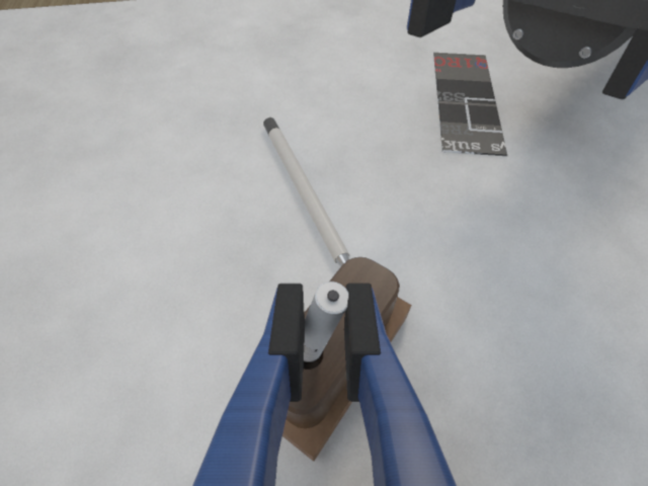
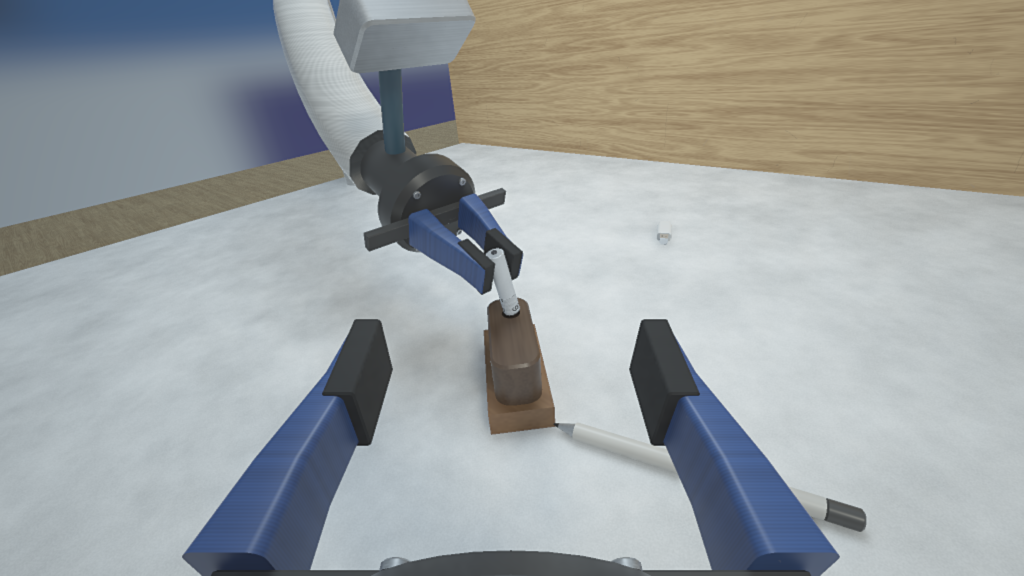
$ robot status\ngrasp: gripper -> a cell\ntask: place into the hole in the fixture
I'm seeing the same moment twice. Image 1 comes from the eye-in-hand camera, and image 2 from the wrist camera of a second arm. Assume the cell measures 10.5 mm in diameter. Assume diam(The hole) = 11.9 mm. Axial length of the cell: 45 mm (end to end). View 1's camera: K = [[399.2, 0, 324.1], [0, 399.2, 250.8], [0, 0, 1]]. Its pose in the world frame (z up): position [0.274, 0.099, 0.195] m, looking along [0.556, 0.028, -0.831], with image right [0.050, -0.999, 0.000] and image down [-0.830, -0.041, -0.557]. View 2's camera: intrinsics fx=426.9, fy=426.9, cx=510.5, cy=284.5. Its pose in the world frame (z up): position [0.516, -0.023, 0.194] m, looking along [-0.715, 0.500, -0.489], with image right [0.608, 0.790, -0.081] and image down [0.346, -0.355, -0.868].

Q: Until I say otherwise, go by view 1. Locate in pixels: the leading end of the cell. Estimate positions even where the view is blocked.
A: (308, 348)

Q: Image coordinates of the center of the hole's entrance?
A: (308, 354)

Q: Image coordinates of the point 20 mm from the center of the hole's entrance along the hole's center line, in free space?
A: (306, 334)

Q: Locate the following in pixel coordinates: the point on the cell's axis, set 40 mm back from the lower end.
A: (329, 302)

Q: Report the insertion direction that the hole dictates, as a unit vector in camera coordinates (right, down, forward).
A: [0.00, 0.56, 0.83]

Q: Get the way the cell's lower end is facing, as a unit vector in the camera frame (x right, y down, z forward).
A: [-0.20, 0.54, 0.82]

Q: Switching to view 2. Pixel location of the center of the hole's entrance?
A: (510, 313)

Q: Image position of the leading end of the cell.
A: (511, 310)

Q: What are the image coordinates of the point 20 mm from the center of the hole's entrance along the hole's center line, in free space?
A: (508, 286)

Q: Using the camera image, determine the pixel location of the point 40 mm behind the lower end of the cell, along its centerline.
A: (496, 258)

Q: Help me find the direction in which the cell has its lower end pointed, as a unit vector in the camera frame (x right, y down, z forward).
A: [0.23, 0.78, 0.58]

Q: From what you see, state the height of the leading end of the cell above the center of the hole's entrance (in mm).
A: 3.0 mm

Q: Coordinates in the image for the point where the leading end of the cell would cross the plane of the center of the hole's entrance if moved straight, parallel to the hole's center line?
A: (512, 314)

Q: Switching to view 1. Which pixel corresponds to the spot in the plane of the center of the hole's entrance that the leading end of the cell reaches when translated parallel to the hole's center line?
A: (308, 350)

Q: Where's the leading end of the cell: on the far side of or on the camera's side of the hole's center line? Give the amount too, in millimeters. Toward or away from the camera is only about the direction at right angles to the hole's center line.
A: far side, 1.3 mm

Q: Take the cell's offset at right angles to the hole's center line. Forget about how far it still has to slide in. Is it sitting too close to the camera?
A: No

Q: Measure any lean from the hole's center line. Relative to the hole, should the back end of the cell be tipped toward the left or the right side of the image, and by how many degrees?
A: Toward the left side, 11 degrees

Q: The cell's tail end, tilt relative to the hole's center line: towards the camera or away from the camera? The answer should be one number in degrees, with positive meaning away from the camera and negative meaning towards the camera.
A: -2
